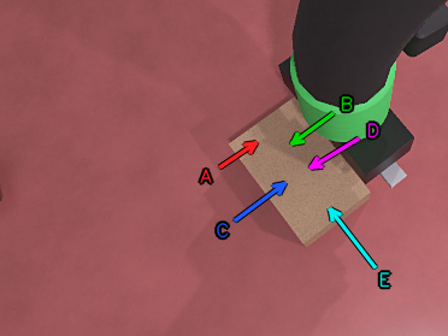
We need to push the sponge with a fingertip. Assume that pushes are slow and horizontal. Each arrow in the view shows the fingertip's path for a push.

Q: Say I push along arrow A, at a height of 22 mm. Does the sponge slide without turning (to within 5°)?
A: No
